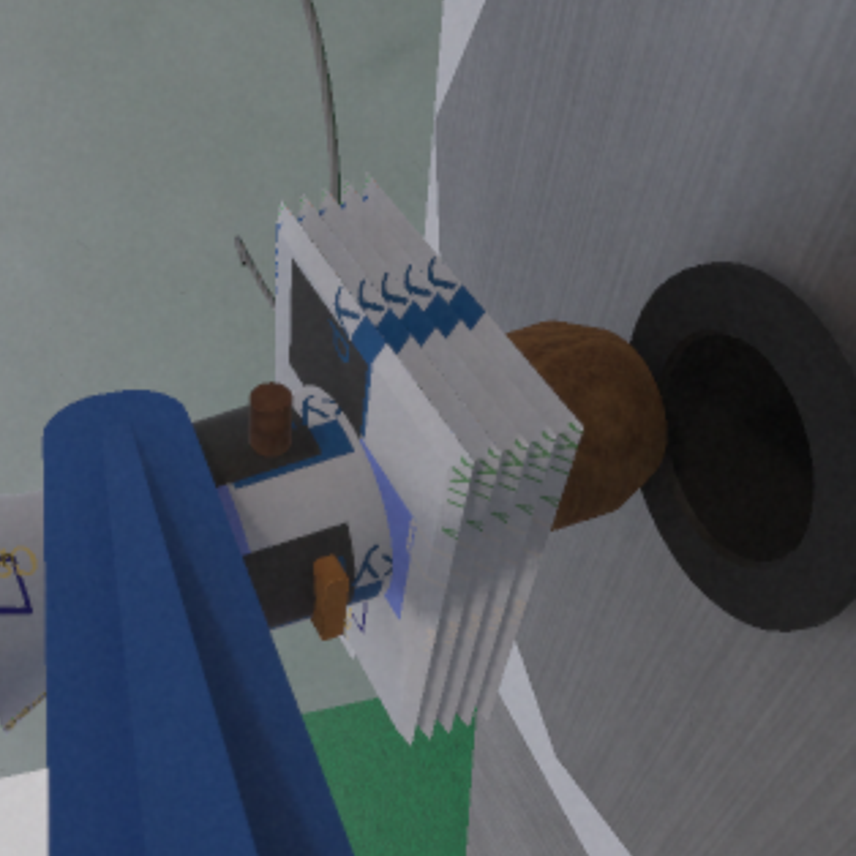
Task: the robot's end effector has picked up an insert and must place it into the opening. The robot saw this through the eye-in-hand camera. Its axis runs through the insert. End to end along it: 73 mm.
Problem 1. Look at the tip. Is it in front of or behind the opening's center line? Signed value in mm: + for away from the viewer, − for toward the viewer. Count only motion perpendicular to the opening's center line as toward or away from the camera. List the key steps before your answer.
Tip at (612, 405), opening at (726, 450)
Gap along the axis ≈ 2.1 mm
Pushed straight in, it lands at (631, 400)
Its miss has a component of 79.1 px away from the viewer
Scale that way ≈ 5.46 px/mm
Offset = 79.1 / 5.46 = 14.5 mm
Answer: 14.5
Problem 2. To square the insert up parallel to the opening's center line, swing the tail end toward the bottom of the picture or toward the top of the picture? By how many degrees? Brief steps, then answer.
Tip at (612, 405)
50 mm back along its center line: (172, 545)
If it were straight, that would be at (159, 508)
The difference has a component of 39.1 px toward the bottom of the picture
At about 9.11 px/mm, that's 39.1 / 9.11 = 4.3 mm
Its tail end leans asin(4.3 / 50) = 5° that way, so its tip points toward the top of the picture
Answer: 5° up
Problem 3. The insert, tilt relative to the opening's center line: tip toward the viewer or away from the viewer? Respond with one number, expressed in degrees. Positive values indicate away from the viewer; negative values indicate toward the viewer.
3
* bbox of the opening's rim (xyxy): [659, 336, 808, 563]
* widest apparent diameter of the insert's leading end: 160 px
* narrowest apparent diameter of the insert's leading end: 90 px
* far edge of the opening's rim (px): (665, 460)
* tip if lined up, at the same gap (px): (704, 455)
